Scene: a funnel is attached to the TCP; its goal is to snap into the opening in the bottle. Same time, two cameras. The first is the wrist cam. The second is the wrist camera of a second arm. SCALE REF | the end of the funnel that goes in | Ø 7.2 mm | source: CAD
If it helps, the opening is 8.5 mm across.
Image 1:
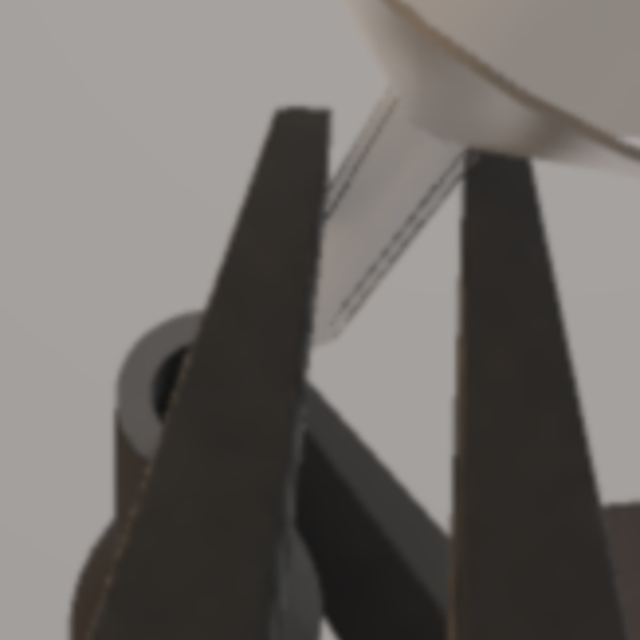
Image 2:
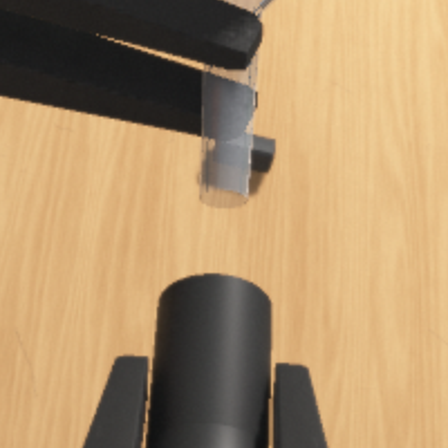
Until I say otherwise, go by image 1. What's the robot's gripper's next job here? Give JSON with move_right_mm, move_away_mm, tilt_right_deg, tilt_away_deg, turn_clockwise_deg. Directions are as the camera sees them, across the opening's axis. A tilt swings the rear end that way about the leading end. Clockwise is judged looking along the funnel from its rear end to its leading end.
{"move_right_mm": -5.9, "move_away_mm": -0.2, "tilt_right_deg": -16, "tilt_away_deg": 0, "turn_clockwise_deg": 0}
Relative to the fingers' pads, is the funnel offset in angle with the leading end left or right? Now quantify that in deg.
Left, 19°
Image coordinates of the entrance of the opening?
(211,392)
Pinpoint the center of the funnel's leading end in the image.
(306,308)
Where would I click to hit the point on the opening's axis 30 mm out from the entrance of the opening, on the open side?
(228,142)
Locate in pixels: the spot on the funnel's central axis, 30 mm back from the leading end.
(475,59)
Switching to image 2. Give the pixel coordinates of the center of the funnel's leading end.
(223,199)
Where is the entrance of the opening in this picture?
(215,307)
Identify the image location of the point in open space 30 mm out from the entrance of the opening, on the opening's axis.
(225,117)
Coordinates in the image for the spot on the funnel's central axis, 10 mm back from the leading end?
(227,123)
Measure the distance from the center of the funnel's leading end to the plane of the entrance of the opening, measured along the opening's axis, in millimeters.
11.5 mm
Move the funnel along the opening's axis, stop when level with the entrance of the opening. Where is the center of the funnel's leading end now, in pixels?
(219,277)
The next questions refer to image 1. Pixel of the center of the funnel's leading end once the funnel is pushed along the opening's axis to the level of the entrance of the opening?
(296,396)
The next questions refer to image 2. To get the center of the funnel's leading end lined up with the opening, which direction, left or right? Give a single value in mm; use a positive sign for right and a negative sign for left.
-0.3
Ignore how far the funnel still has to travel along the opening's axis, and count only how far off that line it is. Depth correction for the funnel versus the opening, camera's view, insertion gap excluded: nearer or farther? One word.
farther
